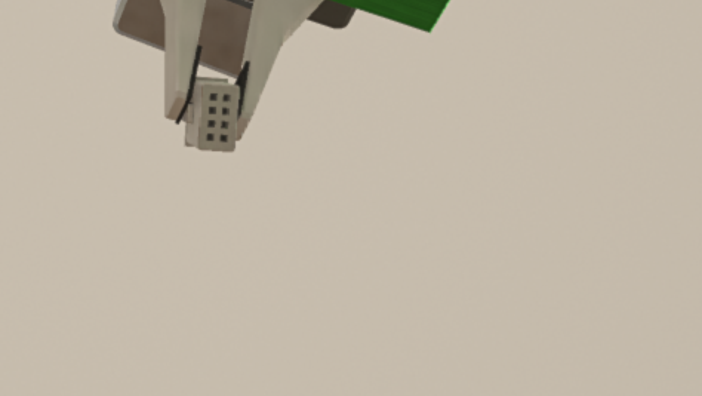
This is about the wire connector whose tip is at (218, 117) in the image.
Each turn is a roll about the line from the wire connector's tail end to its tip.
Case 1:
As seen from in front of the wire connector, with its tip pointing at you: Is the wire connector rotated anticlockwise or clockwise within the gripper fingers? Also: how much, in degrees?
13.8° anticlockwise

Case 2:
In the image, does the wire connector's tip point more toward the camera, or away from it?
Toward

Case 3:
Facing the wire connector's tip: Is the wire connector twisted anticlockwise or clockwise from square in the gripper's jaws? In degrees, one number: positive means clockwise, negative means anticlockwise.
-13.8
